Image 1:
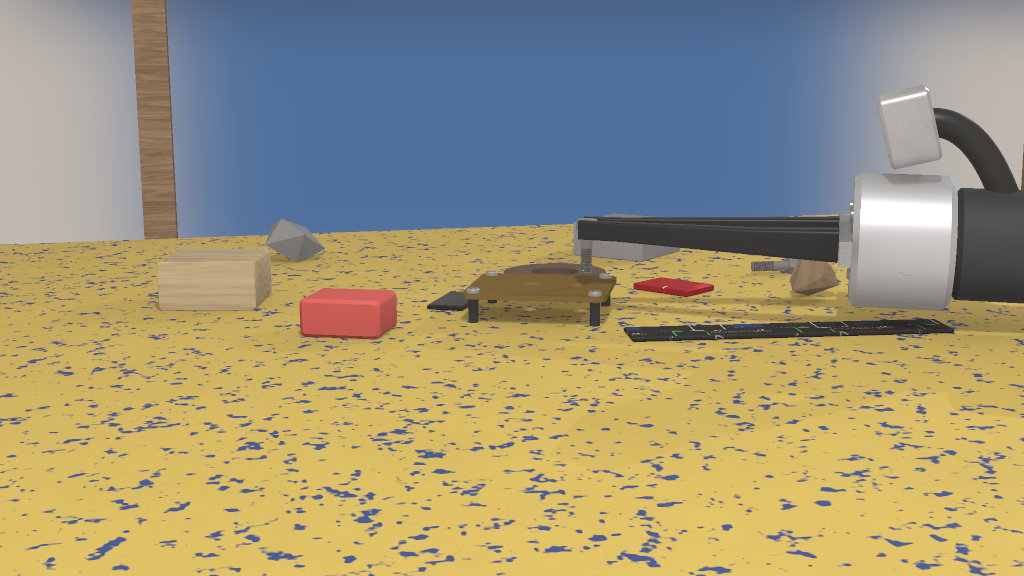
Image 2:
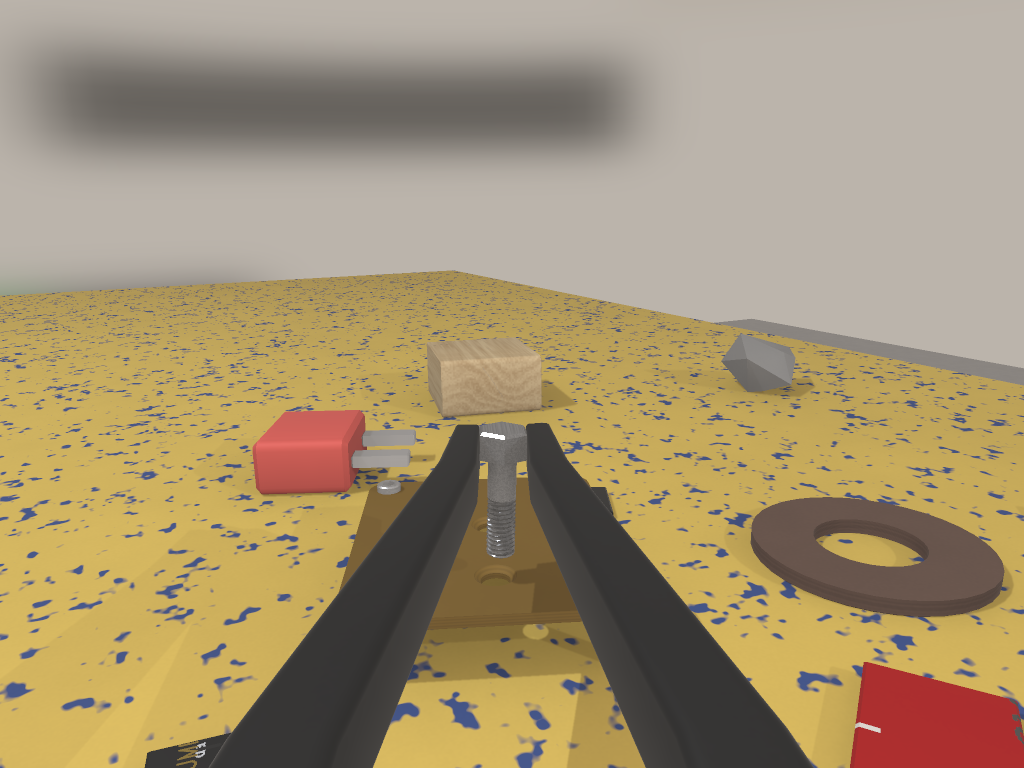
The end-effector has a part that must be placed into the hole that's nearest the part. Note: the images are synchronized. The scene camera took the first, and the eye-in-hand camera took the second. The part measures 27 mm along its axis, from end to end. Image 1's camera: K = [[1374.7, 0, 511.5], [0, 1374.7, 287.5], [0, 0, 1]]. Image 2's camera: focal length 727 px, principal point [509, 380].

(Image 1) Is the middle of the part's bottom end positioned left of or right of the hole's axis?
right
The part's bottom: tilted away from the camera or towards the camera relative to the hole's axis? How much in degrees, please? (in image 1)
2° towards
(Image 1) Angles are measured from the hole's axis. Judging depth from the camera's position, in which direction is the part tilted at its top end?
Away from the camera's position
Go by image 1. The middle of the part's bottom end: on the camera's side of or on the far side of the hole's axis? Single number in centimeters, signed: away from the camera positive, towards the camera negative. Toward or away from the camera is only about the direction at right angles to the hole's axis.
0.08
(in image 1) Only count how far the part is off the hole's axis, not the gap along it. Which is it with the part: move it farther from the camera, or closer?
Move it closer to the camera, 0.8 mm.
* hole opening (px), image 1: [581, 285]
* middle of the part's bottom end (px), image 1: [586, 272]
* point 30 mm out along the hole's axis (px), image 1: [581, 225]
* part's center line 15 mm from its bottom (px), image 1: [586, 242]
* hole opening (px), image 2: [495, 575]
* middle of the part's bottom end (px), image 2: [500, 552]
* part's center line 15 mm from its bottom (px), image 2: [501, 484]
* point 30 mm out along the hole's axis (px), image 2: [492, 440]
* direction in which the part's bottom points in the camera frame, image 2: [-0.02, 0.97, 0.24]
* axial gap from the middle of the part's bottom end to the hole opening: 0.64 cm
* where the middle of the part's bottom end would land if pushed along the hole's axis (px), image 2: [501, 579]
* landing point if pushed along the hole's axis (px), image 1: [586, 284]
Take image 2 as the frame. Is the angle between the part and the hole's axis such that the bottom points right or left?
left
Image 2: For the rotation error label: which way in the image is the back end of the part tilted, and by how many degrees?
Right, 2°
